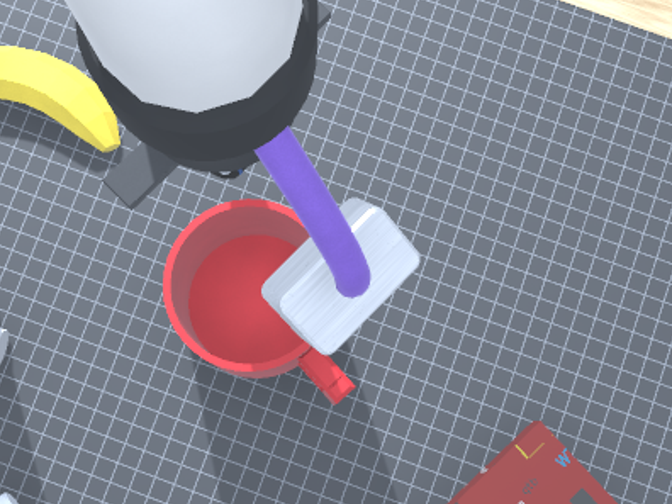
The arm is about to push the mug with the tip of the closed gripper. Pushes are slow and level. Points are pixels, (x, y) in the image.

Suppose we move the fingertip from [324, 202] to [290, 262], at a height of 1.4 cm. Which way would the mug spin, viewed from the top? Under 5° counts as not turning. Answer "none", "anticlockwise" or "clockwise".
none
